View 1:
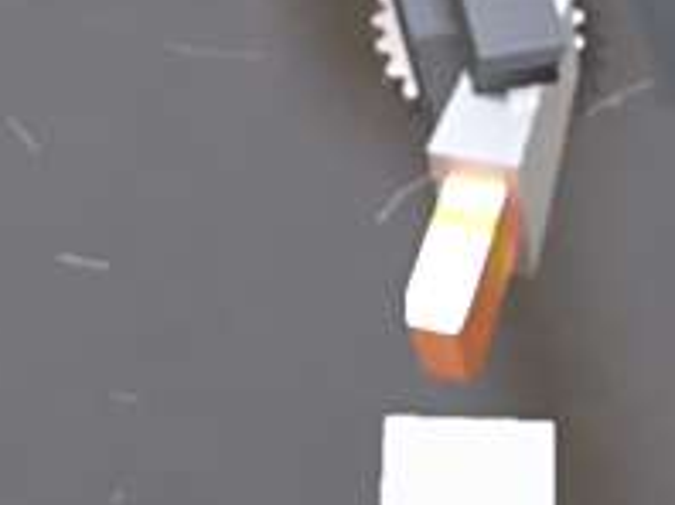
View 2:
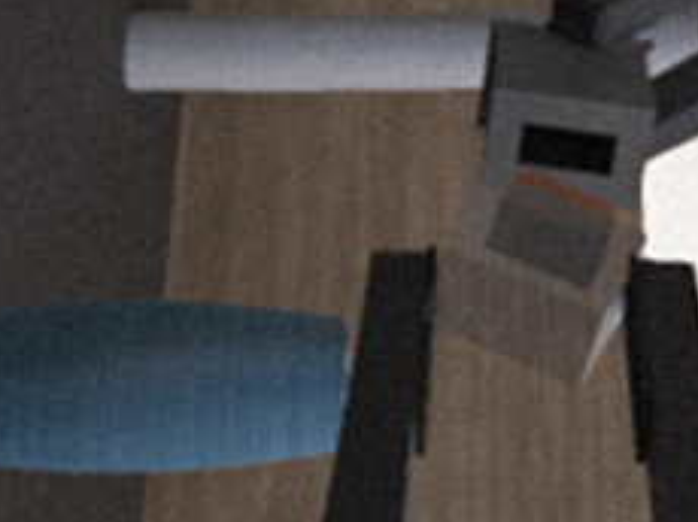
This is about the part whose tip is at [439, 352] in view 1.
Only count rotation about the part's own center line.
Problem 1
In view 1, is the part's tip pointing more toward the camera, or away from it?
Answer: Toward
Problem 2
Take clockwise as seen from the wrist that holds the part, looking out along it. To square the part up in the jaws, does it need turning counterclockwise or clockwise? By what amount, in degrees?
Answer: Counterclockwise, 18.4°
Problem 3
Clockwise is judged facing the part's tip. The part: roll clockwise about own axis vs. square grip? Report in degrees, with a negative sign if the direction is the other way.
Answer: -18.4
